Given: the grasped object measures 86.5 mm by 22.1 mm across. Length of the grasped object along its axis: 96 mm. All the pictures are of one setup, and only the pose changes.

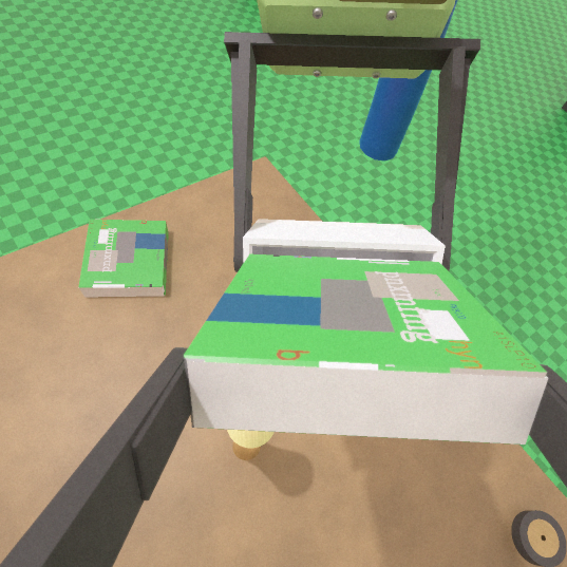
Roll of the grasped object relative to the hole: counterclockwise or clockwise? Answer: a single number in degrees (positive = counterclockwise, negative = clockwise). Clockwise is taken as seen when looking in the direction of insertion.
0

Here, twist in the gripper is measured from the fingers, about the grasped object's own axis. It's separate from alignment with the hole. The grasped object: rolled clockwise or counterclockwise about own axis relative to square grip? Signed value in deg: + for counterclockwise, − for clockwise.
0

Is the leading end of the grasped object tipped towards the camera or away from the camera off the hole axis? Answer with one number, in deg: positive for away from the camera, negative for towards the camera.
0

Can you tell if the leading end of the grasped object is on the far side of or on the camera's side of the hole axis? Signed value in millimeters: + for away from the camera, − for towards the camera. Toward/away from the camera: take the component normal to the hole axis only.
0.0

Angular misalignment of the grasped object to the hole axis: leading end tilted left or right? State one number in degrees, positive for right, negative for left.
0

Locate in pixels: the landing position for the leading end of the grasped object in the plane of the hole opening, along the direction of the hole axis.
(340, 273)

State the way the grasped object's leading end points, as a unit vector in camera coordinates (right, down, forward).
[0.04, -0.42, 0.91]

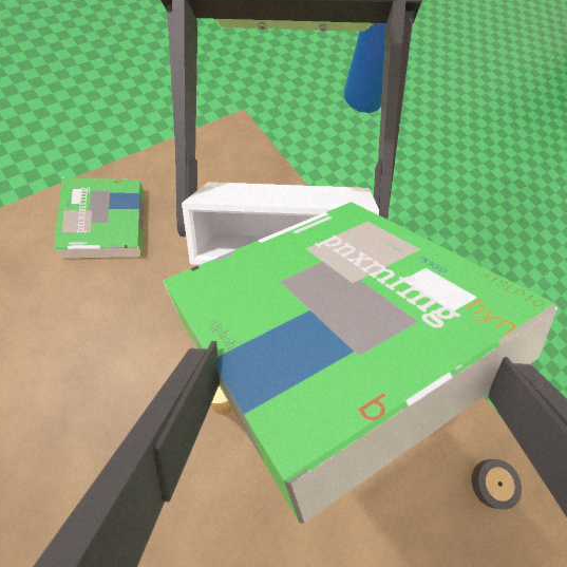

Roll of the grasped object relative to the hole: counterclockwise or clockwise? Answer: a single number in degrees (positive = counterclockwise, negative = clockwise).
12

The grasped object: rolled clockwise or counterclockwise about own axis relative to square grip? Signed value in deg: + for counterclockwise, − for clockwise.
11

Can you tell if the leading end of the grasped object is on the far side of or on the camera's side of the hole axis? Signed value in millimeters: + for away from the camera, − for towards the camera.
-2.6

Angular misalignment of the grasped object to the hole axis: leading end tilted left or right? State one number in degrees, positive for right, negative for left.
-33

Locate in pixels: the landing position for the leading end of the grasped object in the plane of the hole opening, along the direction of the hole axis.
(278, 232)

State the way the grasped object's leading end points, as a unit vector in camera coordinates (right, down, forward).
[-0.52, -0.51, 0.69]

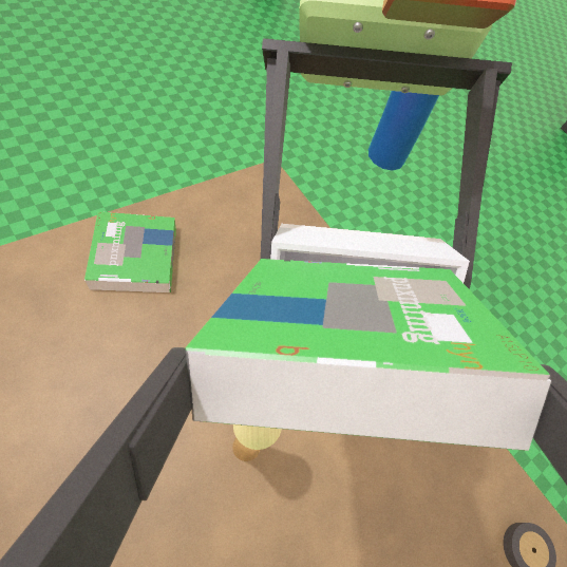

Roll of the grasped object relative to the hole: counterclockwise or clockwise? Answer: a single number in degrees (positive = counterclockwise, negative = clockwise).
3

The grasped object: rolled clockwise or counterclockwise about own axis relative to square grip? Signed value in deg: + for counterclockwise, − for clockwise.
0

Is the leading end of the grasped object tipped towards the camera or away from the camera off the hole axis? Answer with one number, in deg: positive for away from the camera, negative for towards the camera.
2

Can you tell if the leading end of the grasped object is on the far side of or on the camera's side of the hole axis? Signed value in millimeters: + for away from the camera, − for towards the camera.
-4.4

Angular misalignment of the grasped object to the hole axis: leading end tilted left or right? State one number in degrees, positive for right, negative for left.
3

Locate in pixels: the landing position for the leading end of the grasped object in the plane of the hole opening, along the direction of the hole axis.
(350, 278)

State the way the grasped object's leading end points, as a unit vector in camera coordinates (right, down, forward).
[0.10, -0.39, 0.92]

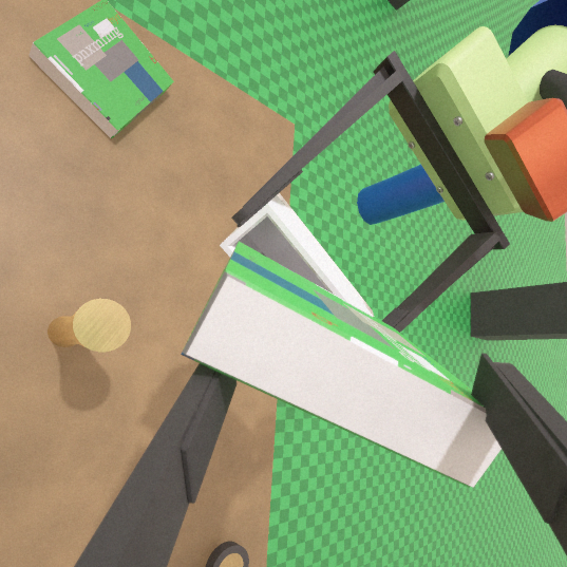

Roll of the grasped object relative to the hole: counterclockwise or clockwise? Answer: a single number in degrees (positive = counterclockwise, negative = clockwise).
21

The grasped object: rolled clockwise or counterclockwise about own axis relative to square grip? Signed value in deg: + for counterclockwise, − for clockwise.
-28

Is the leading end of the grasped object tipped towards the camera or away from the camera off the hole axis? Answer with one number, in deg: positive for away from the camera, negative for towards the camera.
10

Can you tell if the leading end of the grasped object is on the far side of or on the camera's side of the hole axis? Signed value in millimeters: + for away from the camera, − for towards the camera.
-2.3

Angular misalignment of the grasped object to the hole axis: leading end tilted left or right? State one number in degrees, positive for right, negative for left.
-9

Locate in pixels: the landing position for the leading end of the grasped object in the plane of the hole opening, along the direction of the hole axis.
(309, 294)

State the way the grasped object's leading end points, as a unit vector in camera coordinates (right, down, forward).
[-0.13, -0.26, 0.96]

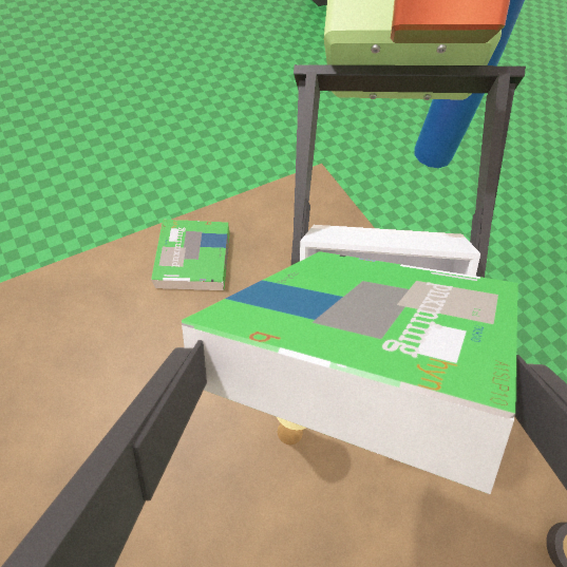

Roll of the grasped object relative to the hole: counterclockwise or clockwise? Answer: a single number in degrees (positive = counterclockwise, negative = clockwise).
0

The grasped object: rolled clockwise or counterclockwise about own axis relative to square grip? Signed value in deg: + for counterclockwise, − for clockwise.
0

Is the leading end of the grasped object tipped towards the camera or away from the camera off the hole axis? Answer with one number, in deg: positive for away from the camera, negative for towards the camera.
4

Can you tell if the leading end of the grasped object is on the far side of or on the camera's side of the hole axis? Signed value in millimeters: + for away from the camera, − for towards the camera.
-5.5

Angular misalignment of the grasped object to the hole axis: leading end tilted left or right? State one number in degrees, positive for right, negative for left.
17

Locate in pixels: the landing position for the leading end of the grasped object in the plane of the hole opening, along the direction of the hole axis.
(400, 263)

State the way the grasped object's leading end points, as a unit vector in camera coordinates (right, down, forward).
[0.45, -0.36, 0.82]

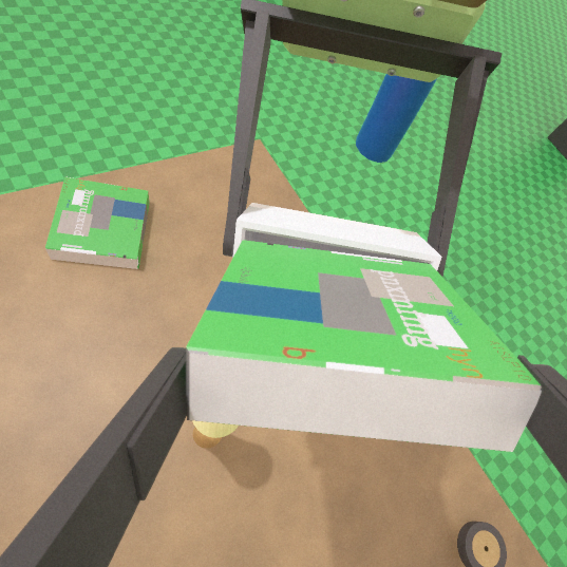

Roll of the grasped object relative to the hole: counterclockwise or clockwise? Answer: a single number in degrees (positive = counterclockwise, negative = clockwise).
2

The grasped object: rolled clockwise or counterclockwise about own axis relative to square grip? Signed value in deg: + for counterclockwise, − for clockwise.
-6

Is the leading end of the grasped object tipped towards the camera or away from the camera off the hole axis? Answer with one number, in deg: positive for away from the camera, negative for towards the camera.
-1

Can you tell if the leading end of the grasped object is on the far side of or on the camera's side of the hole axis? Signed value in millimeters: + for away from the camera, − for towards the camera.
0.1

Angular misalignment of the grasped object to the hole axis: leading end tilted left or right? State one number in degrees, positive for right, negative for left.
-1

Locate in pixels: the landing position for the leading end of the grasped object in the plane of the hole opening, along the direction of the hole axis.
(333, 271)

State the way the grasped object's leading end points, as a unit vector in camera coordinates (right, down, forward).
[-0.01, -0.45, 0.89]

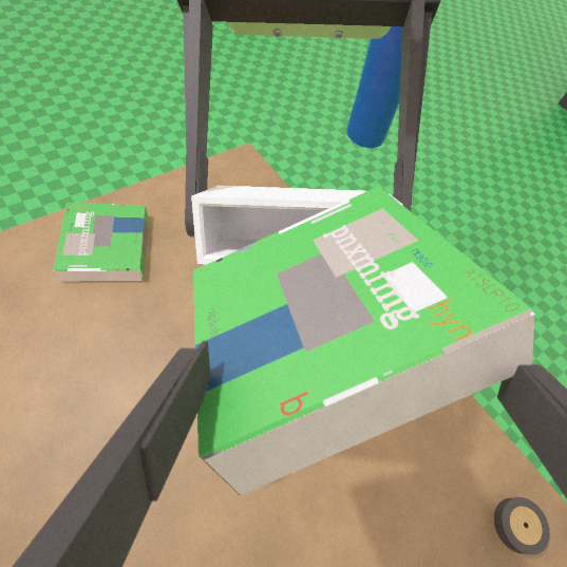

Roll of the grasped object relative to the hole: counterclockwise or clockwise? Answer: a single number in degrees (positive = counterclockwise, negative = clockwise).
23

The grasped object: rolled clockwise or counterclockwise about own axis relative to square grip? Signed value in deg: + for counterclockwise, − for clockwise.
21

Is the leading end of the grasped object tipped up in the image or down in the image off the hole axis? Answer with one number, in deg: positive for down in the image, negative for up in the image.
-12

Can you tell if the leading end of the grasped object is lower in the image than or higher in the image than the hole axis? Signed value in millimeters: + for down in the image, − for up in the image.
3.1

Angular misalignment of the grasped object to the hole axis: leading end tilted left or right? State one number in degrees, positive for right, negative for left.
-16

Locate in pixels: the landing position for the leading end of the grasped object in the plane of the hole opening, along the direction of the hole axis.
(295, 241)

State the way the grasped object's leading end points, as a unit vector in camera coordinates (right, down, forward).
[-0.24, -0.58, 0.78]

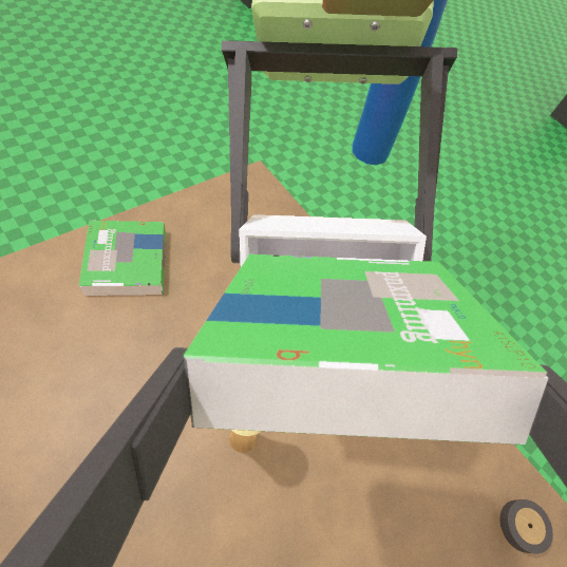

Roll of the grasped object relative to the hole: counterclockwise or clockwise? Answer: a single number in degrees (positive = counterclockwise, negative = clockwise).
0

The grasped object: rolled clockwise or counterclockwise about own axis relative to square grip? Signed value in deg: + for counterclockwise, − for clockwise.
0

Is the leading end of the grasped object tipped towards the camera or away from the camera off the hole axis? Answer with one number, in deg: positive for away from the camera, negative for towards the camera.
-1

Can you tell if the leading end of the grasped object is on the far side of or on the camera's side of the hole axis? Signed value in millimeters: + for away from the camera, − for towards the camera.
1.8

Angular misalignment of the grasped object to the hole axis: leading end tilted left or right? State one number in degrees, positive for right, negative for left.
1

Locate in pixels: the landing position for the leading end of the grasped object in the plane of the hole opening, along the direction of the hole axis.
(339, 265)

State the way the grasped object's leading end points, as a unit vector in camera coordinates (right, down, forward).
[0.04, -0.42, 0.91]
